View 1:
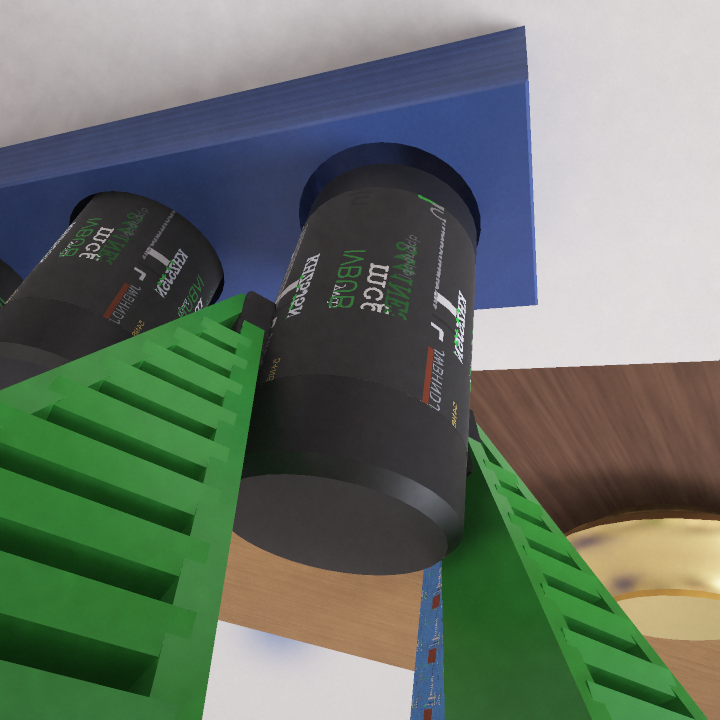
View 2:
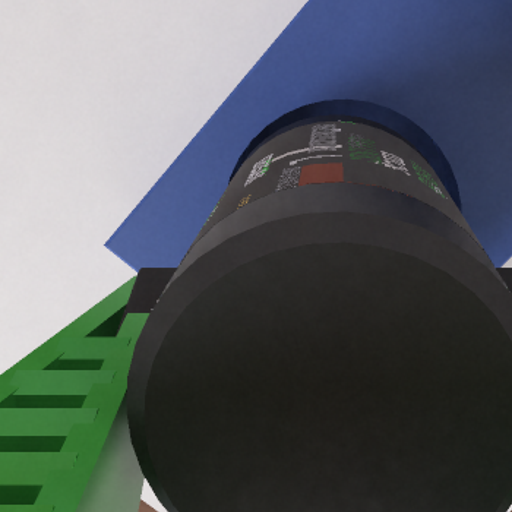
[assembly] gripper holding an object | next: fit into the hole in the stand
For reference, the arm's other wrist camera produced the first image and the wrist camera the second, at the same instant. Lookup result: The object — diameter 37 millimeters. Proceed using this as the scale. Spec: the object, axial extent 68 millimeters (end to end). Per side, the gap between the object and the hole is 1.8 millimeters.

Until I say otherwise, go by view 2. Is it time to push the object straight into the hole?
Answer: Yes. It's lined up and straight, so slide it straight in.
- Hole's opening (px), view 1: (387, 228)
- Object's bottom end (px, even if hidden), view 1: (391, 236)
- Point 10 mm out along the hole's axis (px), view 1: (381, 257)
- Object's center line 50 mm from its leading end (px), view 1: (351, 426)
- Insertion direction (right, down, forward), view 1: [0.17, -0.76, 0.62]
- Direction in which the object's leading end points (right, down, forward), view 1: [0.17, -0.76, 0.63]
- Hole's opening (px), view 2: (342, 220)
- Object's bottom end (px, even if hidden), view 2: (335, 224)
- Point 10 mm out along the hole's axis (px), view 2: (343, 236)
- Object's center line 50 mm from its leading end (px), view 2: (336, 344)
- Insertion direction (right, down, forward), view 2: [0.00, -0.31, 0.95]
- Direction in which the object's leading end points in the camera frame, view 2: [0.00, -0.32, 0.95]
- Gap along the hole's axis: 2.0 mm
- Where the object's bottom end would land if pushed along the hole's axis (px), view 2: (335, 221)
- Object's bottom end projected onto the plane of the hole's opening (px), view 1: (392, 230)
